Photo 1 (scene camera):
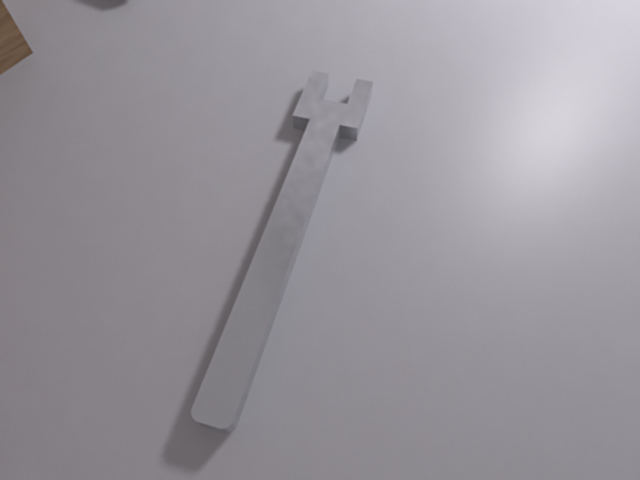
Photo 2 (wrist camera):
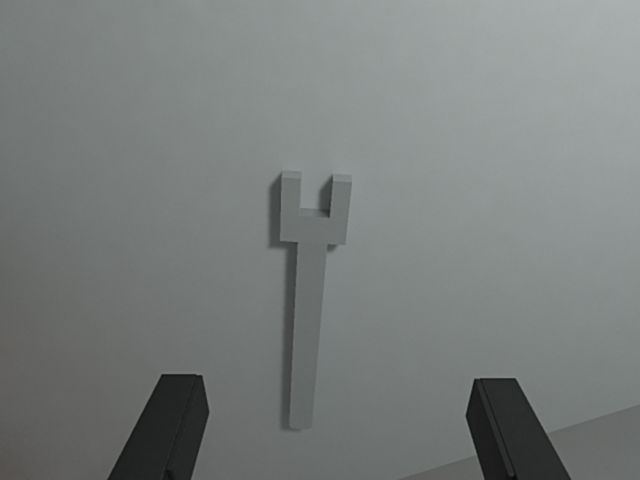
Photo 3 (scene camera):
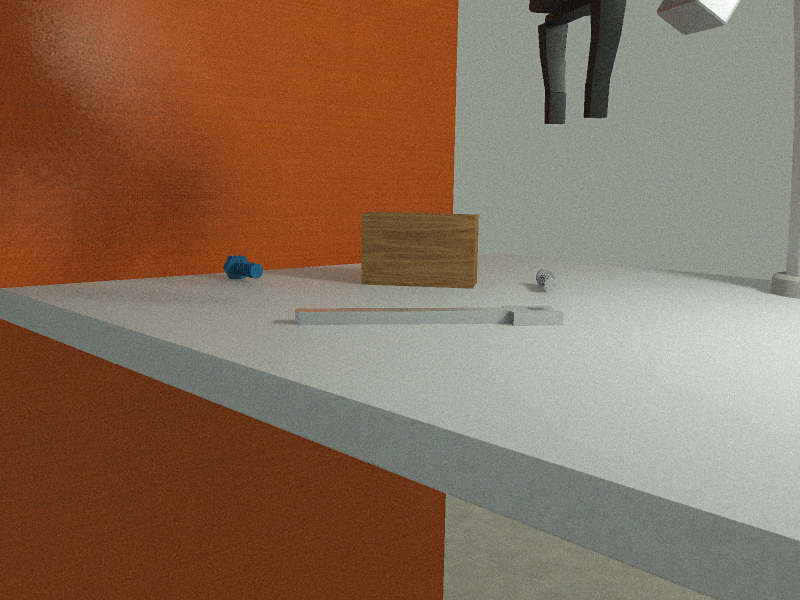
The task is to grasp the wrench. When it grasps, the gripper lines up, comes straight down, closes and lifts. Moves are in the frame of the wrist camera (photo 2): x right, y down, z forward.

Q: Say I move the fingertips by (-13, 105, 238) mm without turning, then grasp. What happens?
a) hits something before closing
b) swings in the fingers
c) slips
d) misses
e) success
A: b

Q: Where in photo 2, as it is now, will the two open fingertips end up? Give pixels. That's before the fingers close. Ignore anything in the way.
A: (267, 424) and (351, 425)

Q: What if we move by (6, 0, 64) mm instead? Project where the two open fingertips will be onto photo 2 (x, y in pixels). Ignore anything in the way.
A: (262, 338) and (430, 340)
